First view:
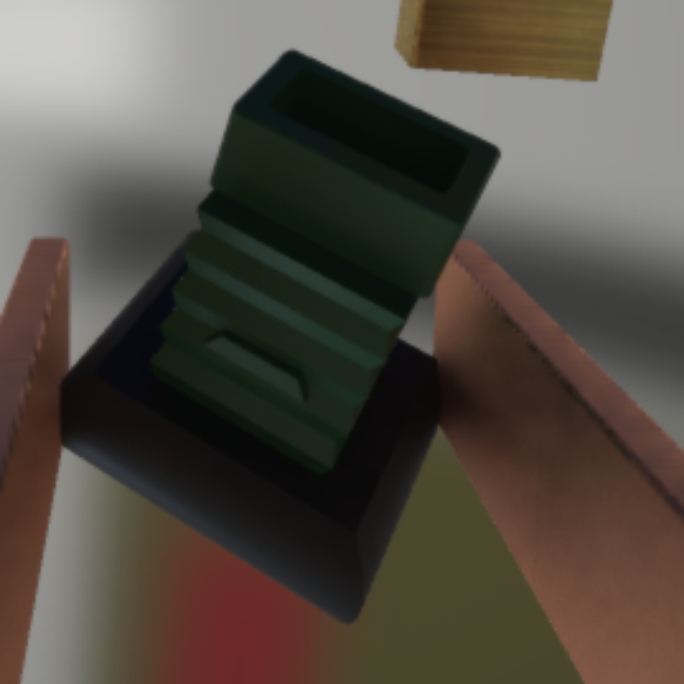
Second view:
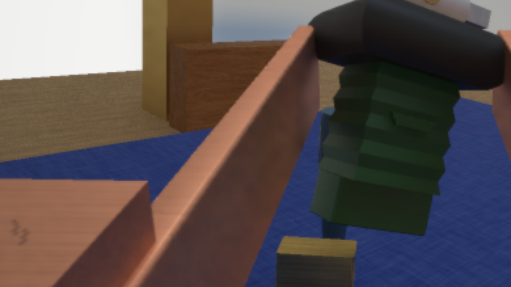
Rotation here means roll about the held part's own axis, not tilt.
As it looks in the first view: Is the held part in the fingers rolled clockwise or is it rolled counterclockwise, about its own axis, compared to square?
Clockwise
